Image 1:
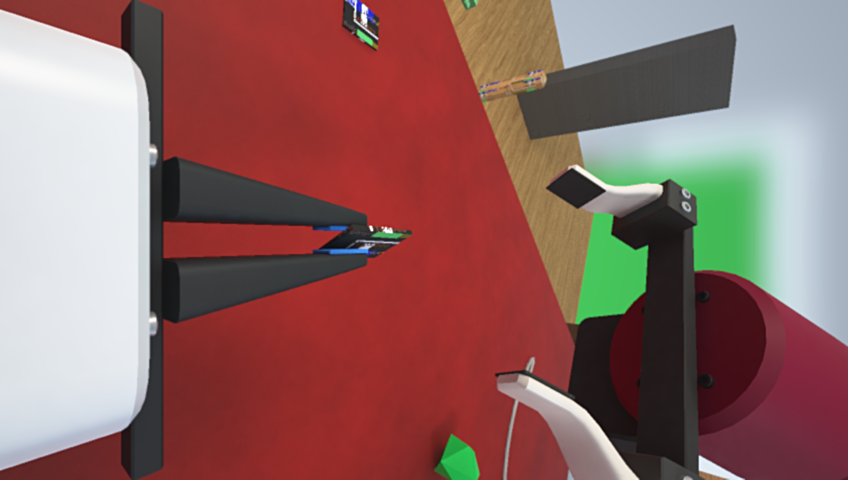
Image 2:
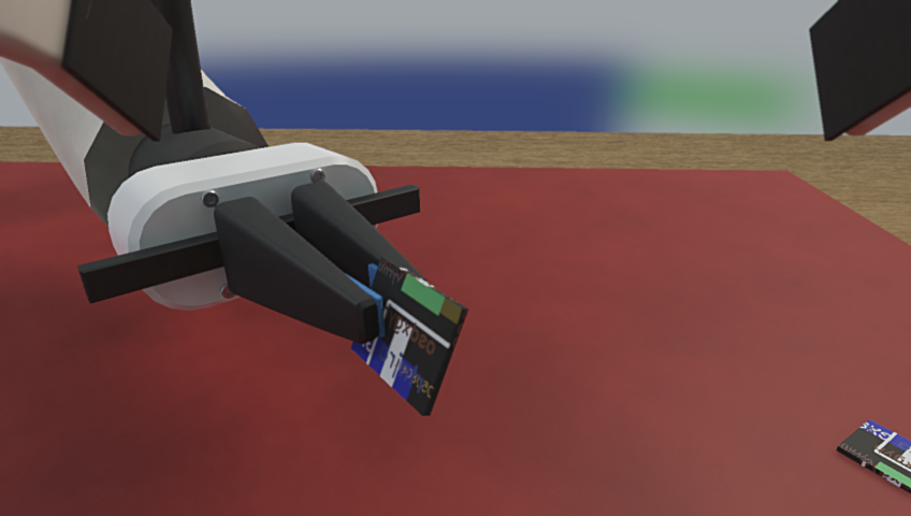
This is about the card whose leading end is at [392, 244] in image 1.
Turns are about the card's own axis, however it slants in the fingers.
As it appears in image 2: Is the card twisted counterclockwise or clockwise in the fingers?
clockwise
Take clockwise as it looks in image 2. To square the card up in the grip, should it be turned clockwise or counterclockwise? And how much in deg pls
counterclockwise, 25°
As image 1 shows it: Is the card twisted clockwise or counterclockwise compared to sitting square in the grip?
counterclockwise
